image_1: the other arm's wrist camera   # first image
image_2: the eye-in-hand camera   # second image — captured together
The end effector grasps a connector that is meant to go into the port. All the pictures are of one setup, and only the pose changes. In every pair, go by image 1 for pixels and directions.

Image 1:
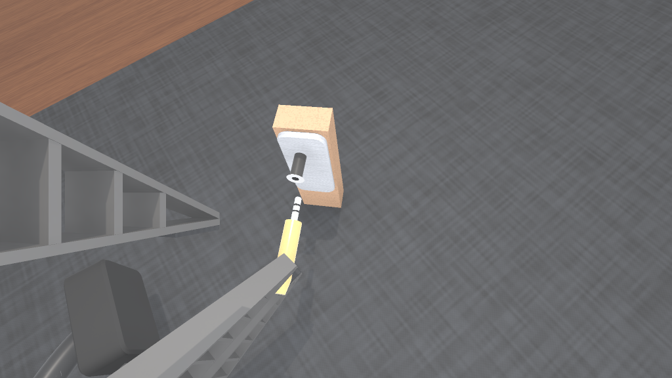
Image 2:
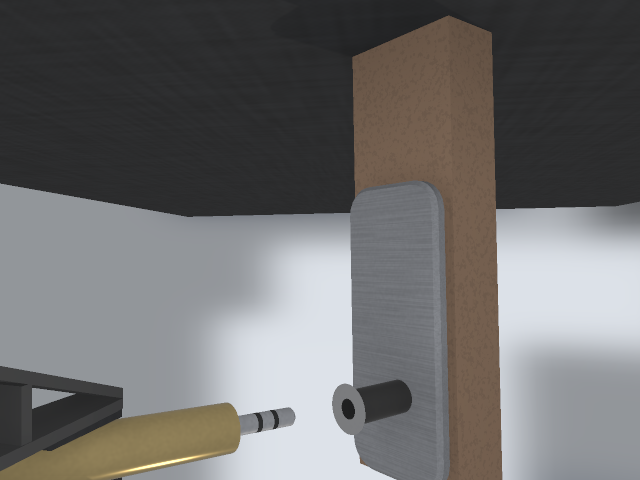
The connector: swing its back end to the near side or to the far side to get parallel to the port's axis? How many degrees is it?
Near side, 3°
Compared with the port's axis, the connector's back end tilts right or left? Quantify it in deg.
Right, 1°
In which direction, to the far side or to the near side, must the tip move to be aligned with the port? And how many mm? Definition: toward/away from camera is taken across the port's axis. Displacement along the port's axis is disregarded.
Far side, 1.2 mm
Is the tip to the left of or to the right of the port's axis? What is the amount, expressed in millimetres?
Right, 3.9 mm
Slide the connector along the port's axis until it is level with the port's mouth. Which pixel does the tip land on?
(302, 179)
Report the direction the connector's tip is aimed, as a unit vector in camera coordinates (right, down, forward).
[0.14, -0.91, 0.39]

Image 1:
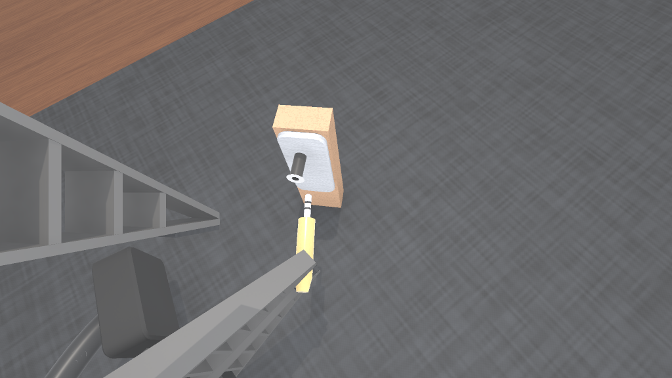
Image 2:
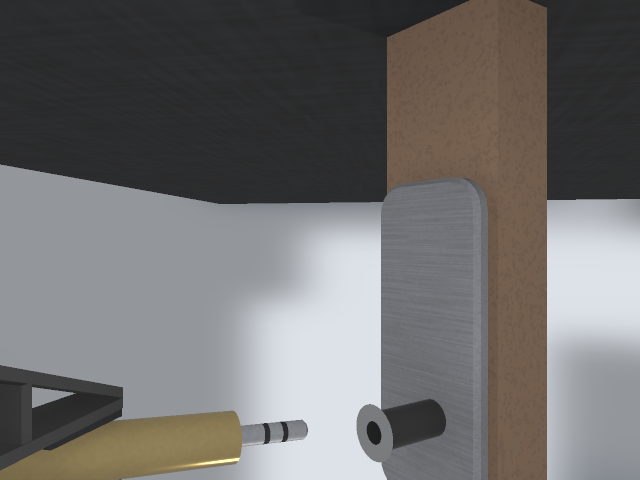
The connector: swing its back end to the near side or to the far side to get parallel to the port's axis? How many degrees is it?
Near side, 2°
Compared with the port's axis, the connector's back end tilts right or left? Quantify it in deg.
Right, 7°
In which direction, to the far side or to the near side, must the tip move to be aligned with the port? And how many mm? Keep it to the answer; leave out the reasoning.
Far side, 2.5 mm
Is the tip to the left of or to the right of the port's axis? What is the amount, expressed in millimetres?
Right, 8.8 mm
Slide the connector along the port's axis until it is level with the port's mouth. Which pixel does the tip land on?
(311, 180)
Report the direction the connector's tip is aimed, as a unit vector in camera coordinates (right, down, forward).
[0.03, -0.92, 0.38]
